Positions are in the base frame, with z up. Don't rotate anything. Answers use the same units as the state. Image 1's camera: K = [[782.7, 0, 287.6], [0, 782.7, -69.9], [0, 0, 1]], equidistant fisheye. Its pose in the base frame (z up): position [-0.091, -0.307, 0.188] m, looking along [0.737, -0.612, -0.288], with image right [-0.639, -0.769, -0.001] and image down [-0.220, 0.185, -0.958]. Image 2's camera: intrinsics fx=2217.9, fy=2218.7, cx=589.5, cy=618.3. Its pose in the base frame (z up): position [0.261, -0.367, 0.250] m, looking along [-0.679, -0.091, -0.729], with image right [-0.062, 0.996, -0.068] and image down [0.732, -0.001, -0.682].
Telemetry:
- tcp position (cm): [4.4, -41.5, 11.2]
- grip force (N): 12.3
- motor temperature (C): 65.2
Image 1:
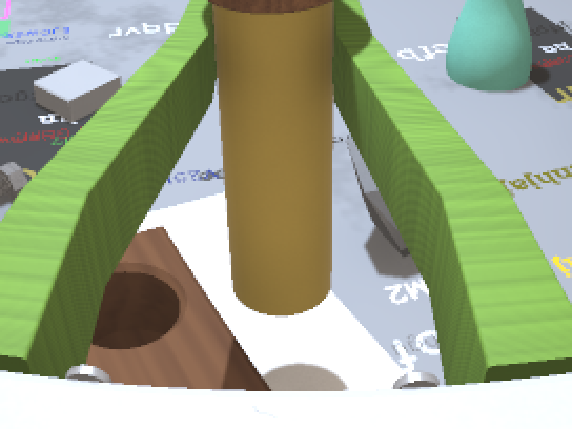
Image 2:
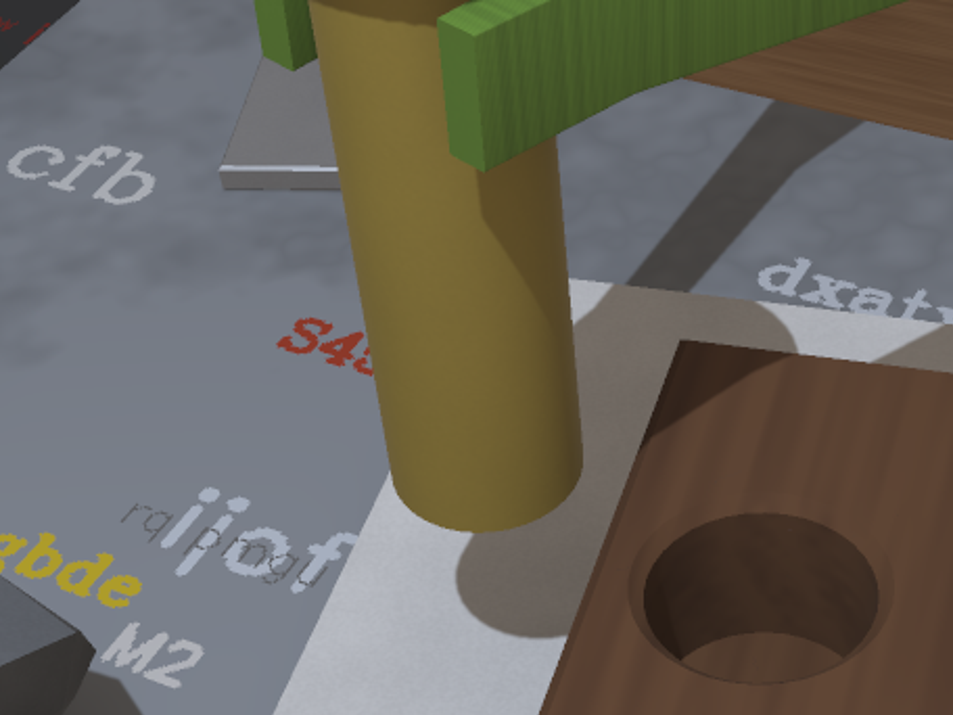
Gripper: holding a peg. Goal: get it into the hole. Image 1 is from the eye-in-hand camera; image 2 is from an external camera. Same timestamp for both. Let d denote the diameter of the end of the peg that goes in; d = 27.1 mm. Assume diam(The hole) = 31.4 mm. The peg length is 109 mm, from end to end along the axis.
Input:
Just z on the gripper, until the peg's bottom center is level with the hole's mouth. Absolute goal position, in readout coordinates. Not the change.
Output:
[4.4, -41.5, 11.2]
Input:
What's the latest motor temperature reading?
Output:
65.2 C
